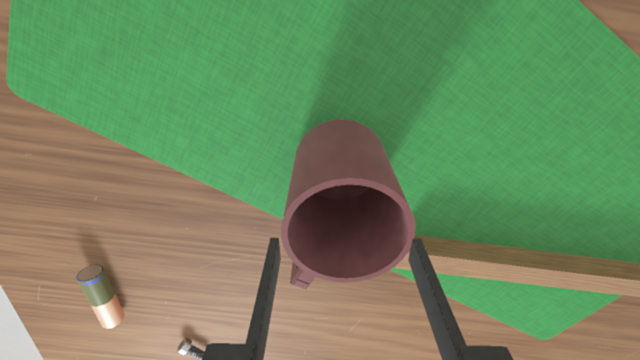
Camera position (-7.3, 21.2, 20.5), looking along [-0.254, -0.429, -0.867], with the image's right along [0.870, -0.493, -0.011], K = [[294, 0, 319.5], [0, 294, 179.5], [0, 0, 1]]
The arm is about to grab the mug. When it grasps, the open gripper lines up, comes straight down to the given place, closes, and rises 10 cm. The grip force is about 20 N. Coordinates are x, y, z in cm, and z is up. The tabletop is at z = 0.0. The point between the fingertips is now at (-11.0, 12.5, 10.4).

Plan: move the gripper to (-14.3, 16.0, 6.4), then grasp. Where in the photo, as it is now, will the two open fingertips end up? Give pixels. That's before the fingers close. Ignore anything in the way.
(205, 177) and (312, 178)

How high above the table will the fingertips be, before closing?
6.4 cm

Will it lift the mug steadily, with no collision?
No

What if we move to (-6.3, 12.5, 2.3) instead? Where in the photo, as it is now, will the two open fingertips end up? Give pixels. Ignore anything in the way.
(355, 135) and (446, 135)

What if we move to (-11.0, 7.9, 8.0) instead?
(327, 270) and (427, 270)

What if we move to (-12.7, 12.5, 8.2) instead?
(260, 229) and (370, 230)

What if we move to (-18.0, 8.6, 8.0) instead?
(228, 300) and (319, 300)
